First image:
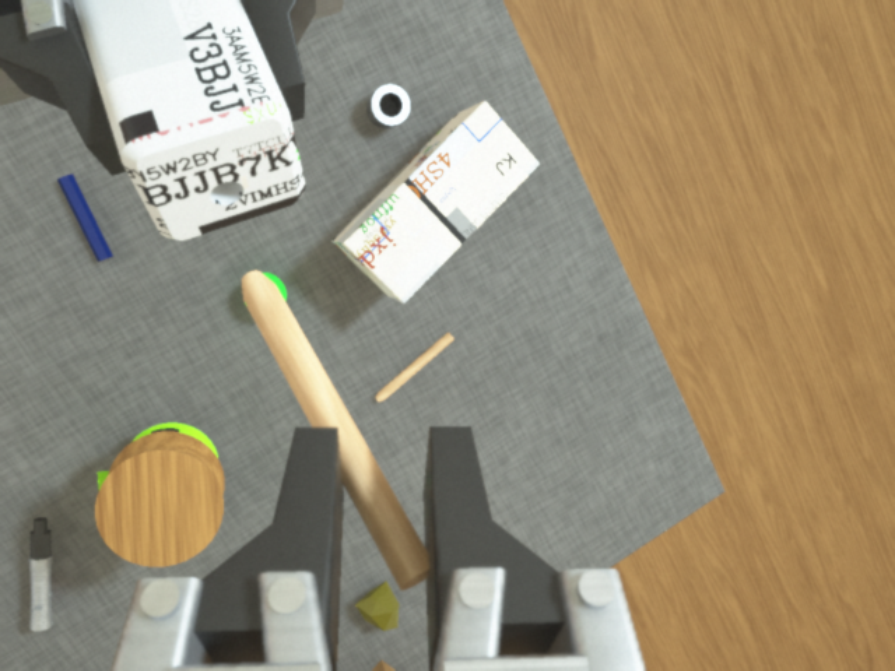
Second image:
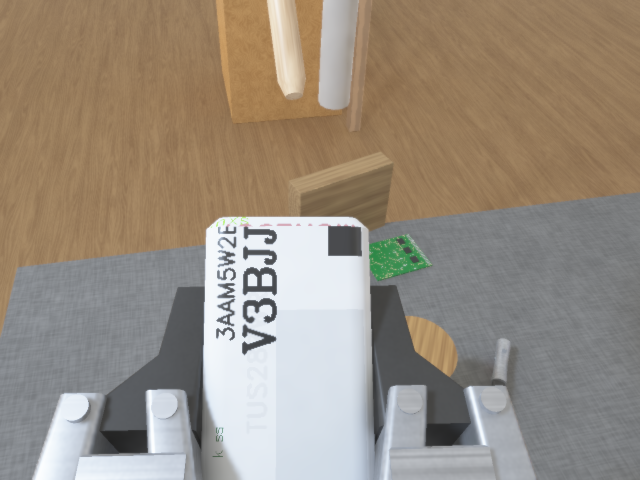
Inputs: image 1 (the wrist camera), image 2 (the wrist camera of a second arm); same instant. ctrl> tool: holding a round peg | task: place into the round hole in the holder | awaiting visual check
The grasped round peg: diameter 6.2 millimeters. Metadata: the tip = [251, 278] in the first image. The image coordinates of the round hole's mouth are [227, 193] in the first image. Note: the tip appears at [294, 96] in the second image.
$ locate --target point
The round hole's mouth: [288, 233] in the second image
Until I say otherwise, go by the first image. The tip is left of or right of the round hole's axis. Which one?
Left
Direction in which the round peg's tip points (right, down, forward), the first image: [-0.51, -0.76, 0.40]
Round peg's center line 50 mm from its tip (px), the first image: [384, 517]

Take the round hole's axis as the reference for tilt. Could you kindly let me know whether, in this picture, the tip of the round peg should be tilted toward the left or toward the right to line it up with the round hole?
The tip should be tilted toward the right.

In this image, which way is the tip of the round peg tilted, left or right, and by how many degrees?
Left, 7 degrees
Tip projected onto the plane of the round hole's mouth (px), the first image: [208, 161]
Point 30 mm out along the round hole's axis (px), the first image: [271, 311]

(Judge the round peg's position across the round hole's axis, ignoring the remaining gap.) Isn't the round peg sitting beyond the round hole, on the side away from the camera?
No

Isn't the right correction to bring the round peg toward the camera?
No
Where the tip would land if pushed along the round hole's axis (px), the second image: [294, 223]
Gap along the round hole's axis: 28 mm
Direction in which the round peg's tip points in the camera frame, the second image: [0.14, 0.98, -0.14]
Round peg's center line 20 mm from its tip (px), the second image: [282, 11]

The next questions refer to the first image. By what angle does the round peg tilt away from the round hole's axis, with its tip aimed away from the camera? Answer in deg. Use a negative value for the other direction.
2

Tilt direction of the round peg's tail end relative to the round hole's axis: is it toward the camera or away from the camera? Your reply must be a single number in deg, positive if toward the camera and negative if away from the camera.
2

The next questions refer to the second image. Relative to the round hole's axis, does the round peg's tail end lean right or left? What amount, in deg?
Left, 7°

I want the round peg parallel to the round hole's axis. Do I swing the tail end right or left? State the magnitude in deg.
Right, 7°
